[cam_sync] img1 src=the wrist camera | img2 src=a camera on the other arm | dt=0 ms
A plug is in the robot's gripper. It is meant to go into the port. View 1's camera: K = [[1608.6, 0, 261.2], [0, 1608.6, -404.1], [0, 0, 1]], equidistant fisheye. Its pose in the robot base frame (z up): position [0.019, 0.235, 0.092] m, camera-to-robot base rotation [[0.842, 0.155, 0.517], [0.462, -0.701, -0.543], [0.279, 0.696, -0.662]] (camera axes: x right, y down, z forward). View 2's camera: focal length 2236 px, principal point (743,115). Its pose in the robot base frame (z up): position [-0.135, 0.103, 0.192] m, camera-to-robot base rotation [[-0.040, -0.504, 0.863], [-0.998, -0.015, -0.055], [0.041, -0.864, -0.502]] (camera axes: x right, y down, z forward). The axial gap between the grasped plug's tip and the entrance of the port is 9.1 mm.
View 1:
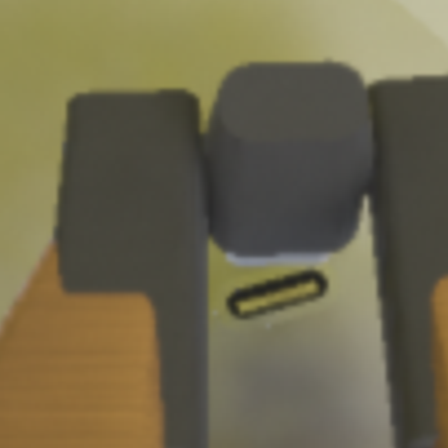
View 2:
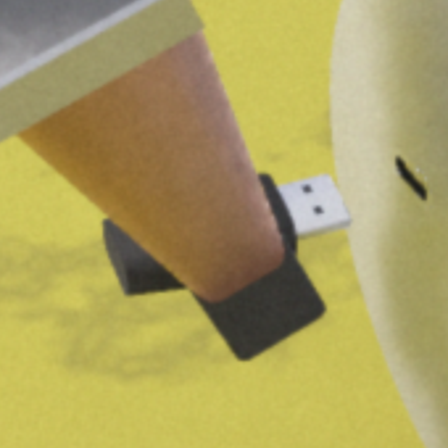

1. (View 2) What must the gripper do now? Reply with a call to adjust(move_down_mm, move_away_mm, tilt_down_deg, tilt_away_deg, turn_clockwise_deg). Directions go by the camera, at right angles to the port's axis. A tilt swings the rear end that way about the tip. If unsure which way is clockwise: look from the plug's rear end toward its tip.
adjust(-0.2, -0.7, 1, -4, -14)
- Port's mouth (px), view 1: (277,294)
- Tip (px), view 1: (278,251)
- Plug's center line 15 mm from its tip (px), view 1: (286,173)
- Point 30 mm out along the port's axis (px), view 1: (266,156)
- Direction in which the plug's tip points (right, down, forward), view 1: [-0.03, 0.71, 0.71]
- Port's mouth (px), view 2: (411,178)
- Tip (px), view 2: (339,200)
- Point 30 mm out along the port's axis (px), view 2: (168,247)
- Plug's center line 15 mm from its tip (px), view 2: (214,232)
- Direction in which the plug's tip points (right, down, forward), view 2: [0.87, -0.23, 0.43]
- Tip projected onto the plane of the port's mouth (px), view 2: (409,180)
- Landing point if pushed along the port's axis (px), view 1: (281,286)
